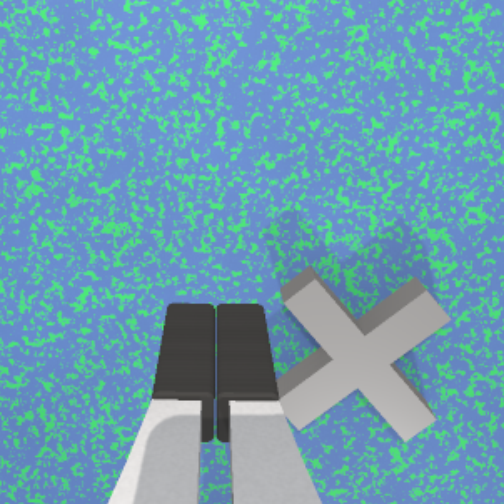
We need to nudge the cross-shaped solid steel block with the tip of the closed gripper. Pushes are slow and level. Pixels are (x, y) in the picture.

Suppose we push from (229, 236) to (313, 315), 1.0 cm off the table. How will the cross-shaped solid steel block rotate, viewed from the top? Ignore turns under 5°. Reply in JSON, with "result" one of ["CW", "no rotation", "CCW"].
{"result": "no rotation"}
